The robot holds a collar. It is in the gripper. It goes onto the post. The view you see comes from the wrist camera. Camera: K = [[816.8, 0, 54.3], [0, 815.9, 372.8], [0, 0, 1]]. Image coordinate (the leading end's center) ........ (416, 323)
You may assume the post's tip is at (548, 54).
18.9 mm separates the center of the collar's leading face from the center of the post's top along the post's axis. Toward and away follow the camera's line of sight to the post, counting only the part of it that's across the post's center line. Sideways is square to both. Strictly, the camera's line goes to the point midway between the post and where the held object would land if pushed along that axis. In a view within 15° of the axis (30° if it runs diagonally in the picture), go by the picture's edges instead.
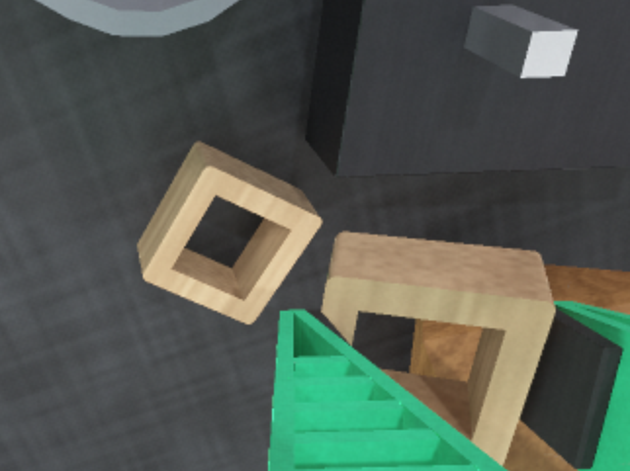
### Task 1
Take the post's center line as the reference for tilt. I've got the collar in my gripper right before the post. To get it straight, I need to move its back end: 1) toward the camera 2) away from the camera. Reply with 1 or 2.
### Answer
2
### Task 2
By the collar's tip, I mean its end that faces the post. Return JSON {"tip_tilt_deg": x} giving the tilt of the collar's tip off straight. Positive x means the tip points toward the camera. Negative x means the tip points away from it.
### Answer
{"tip_tilt_deg": -16}
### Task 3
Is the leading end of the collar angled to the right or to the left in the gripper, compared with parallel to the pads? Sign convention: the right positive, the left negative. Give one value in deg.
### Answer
20
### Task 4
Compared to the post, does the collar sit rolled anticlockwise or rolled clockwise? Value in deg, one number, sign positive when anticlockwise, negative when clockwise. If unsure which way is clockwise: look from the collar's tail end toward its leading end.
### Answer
0
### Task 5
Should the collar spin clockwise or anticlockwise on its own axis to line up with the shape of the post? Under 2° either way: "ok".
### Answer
ok
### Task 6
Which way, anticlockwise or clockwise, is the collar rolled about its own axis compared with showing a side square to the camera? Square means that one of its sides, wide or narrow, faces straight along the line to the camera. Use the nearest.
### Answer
Clockwise
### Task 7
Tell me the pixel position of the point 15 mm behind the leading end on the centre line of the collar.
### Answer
(416, 374)
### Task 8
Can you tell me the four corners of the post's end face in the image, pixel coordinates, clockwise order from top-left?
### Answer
(532, 31), (578, 30), (564, 76), (520, 77)
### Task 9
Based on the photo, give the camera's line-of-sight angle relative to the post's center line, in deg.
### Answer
31°
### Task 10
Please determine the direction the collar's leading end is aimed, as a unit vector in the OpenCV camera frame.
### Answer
[0.35, -0.53, 0.77]
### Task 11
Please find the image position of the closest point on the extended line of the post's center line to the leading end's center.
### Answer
(620, 87)
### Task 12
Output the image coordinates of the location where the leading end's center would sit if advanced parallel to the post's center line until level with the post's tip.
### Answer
(377, 268)
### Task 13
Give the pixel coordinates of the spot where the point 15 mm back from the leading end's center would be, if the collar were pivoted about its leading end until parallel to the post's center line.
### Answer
(455, 376)
